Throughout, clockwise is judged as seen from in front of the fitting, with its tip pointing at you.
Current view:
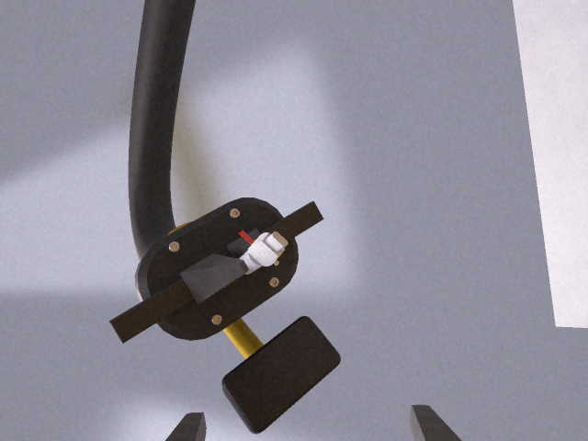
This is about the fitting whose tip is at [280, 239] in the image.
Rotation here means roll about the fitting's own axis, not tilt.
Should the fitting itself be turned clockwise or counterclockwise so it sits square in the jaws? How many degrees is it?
17° clockwise
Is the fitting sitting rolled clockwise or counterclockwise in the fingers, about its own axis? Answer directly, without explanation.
Counterclockwise
